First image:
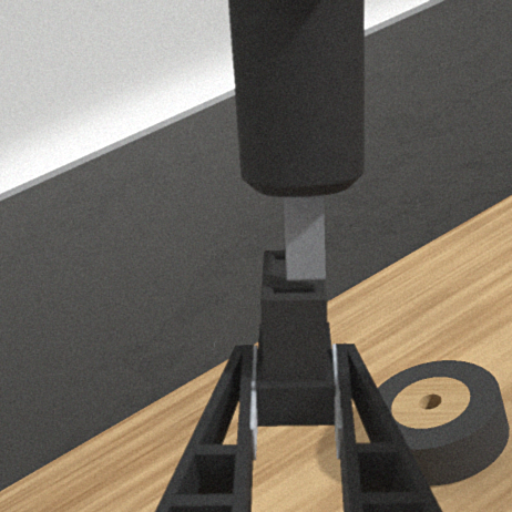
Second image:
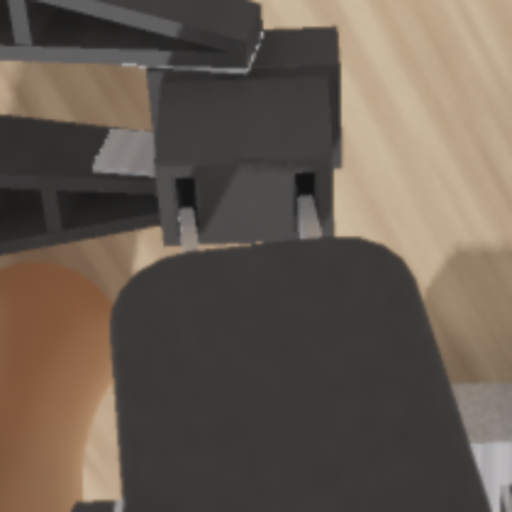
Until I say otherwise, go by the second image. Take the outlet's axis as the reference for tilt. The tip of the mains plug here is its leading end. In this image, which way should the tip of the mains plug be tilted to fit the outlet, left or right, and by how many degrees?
Right, 6 degrees

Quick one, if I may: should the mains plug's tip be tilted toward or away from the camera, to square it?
Toward

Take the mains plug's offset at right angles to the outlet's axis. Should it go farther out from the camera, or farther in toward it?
Farther in toward the camera, 2.1 mm.
